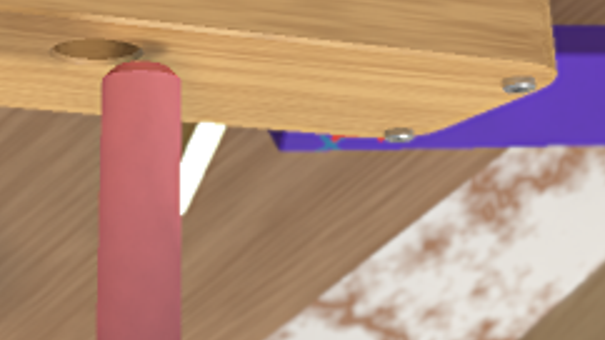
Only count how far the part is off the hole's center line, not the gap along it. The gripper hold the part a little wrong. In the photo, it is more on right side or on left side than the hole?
Right side

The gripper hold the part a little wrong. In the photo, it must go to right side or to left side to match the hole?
Left side
